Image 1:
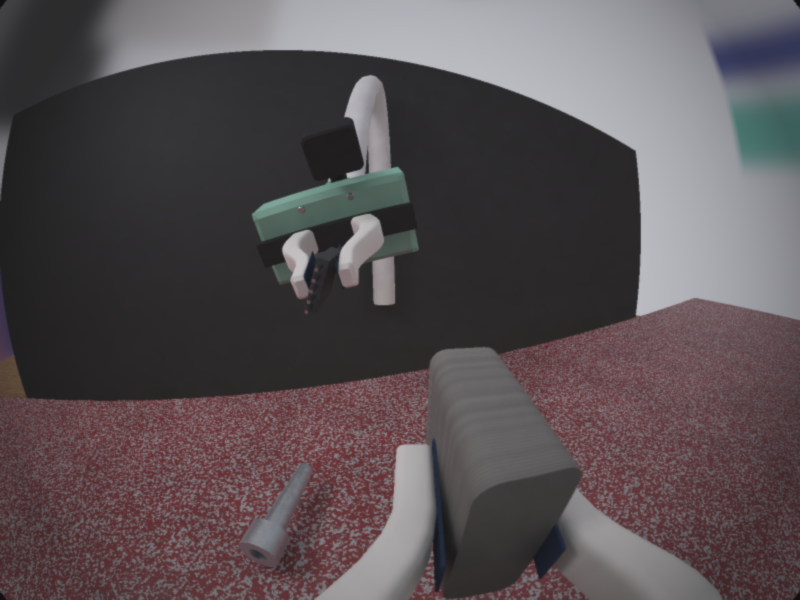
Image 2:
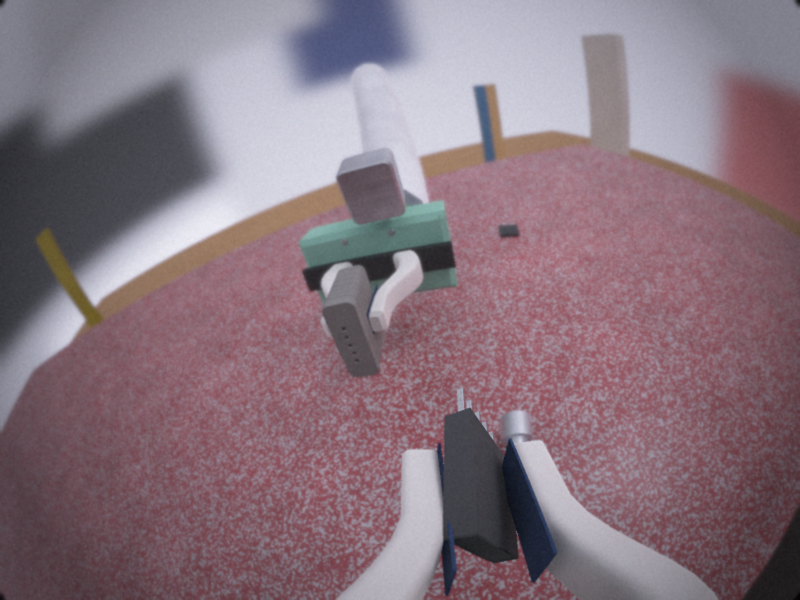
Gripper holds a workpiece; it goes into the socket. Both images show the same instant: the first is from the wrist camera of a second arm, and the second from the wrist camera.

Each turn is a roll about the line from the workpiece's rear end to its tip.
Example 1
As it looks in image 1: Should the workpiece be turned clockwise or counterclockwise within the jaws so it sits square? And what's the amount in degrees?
31 degrees counterclockwise

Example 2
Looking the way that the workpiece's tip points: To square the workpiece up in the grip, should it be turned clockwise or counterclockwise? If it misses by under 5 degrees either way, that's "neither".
clockwise
